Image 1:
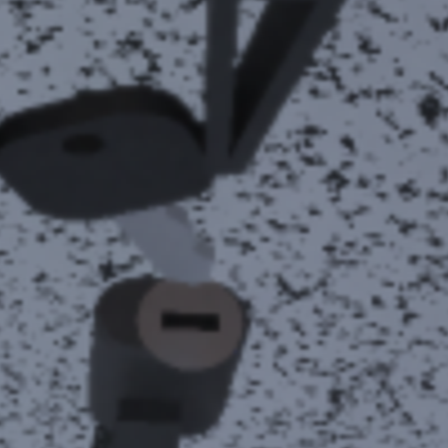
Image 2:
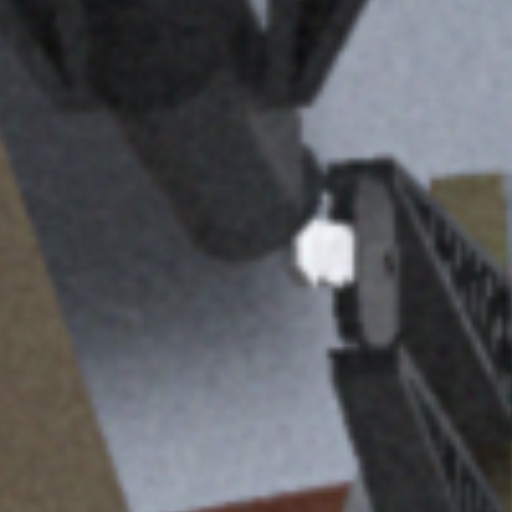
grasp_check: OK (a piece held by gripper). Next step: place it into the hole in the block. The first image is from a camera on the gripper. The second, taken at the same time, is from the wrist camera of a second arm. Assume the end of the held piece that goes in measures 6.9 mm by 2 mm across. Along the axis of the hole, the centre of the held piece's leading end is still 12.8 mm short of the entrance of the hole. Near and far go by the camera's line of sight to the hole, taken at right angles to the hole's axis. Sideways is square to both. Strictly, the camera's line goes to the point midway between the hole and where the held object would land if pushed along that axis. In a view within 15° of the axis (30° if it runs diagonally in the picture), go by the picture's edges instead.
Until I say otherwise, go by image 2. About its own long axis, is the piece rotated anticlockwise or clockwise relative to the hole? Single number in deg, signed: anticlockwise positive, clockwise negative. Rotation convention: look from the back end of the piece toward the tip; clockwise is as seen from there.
5

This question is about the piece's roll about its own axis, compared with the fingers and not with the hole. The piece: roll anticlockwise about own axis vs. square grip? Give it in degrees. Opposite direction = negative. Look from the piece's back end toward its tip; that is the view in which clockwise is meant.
4

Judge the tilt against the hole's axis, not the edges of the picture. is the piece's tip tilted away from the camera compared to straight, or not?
no

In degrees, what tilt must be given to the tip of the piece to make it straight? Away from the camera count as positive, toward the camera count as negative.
+20°

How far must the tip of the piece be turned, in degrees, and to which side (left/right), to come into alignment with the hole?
14 degrees, right

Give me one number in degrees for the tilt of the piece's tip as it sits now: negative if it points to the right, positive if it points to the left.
+14°
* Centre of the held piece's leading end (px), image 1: (201, 274)
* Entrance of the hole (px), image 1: (190, 321)
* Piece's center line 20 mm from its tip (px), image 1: (142, 202)
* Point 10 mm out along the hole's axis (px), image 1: (199, 284)
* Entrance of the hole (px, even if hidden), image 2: (254, 192)
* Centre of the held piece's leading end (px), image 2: (288, 254)
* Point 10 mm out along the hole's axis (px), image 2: (280, 241)
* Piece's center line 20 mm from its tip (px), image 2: (341, 260)
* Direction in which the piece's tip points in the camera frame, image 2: [-0.30, 0.17, -0.94]
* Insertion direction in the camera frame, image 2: [-0.25, -0.24, -0.94]
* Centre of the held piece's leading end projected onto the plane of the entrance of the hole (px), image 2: (255, 192)
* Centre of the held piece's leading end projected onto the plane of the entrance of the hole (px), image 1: (190, 322)
